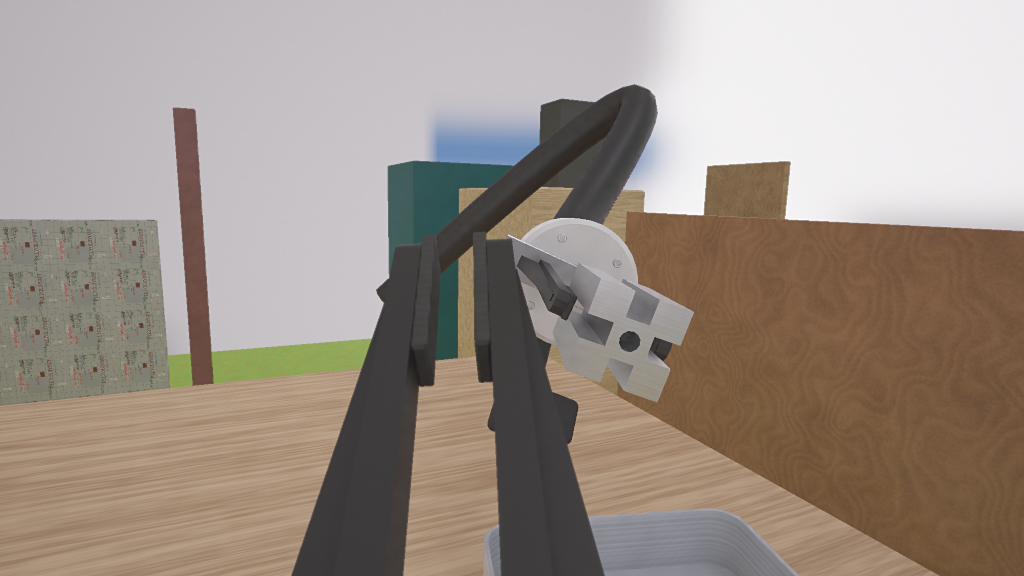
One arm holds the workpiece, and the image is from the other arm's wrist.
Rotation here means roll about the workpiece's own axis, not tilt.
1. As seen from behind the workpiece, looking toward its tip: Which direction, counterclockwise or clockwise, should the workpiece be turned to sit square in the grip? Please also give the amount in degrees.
Counterclockwise, 5 degrees
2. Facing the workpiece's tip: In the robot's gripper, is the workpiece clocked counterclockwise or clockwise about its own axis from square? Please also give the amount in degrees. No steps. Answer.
Counterclockwise, 5 degrees
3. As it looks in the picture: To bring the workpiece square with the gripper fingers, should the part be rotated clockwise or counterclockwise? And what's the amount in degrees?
Clockwise, 5 degrees
